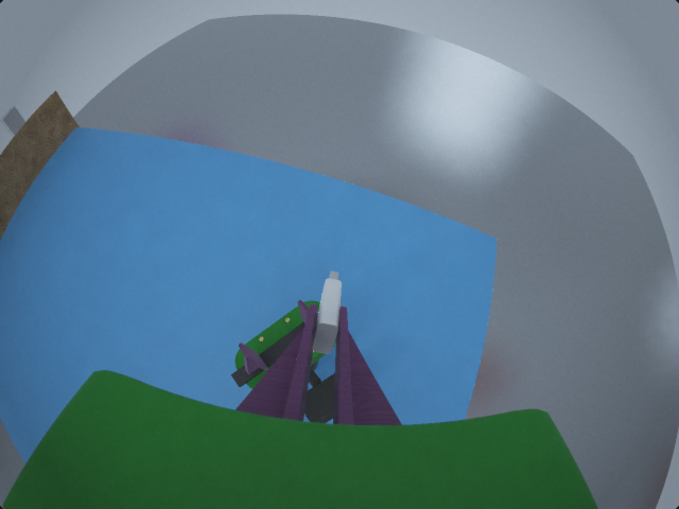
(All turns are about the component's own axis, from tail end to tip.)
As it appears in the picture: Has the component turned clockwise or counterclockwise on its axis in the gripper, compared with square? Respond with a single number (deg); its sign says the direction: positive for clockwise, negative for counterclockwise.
7
